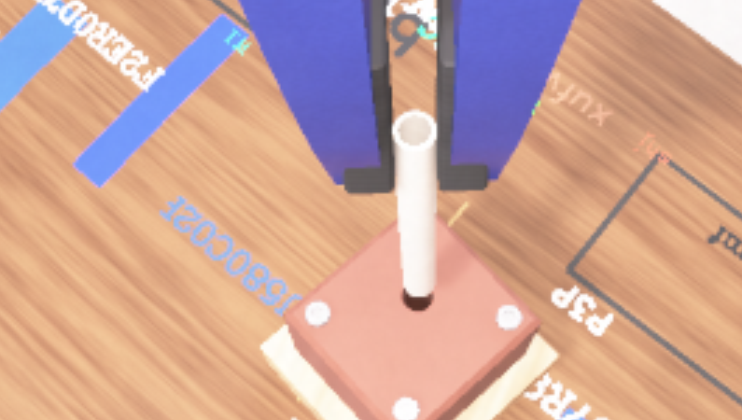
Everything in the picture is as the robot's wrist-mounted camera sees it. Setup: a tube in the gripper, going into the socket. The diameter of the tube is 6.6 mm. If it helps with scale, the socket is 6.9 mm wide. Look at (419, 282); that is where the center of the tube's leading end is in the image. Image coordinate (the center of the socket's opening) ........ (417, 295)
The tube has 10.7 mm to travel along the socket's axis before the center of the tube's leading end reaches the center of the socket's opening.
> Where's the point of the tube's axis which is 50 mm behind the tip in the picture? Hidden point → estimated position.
(416, 189)

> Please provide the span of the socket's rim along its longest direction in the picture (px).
31 px

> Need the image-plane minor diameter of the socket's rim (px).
30 px

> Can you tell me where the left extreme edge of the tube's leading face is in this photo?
(403, 280)

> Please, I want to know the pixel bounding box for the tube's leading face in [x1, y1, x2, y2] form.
[403, 267, 435, 297]

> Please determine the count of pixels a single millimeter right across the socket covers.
4.6

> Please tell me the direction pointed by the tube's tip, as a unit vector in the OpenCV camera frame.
[-0.06, 0.36, 0.93]

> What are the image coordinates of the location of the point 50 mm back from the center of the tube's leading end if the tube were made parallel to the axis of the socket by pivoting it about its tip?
(428, 194)

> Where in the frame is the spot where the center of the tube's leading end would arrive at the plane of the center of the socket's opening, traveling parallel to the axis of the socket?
(417, 296)

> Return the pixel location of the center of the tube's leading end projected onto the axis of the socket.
(419, 281)

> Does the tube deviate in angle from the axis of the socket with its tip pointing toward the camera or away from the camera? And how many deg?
Toward, 1°

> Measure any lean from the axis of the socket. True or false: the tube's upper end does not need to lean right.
false

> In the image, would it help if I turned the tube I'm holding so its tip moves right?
No

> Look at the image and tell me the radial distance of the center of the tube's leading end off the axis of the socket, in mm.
0.1 mm
